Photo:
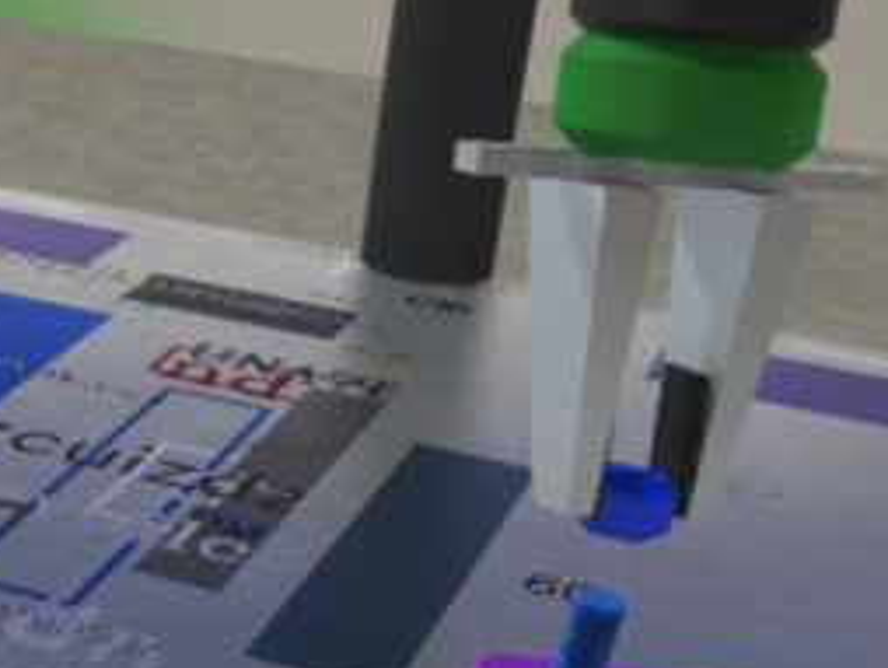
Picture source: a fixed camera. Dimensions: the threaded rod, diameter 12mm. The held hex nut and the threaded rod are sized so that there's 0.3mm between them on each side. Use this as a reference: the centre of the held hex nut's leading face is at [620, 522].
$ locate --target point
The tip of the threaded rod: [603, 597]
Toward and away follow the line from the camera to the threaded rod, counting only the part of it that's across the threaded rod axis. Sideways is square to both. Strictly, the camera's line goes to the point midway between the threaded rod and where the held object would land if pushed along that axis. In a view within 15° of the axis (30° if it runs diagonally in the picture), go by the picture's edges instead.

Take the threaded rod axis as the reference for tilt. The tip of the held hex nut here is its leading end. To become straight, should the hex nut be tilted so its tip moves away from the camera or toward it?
It should be tilted so its tip moves toward the camera.
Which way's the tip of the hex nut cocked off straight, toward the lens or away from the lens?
Away
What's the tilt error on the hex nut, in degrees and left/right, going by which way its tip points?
6.9° right
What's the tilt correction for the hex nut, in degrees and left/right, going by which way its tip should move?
6.9° left
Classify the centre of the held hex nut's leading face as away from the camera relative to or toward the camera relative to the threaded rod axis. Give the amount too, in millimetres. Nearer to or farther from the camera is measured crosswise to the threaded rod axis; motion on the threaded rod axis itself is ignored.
2.1 mm away
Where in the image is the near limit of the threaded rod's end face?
[600, 606]
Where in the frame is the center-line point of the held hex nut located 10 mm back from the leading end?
[628, 483]
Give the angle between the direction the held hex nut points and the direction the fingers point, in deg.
12.4
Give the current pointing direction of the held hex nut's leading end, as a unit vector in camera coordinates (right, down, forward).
[-0.04, 0.89, 0.45]
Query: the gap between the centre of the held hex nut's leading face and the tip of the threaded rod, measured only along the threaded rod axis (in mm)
18.1
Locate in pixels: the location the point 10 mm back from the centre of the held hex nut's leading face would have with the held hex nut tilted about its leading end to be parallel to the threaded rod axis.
[633, 482]
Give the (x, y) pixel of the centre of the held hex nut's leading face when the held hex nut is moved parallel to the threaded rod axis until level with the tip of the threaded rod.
[597, 592]
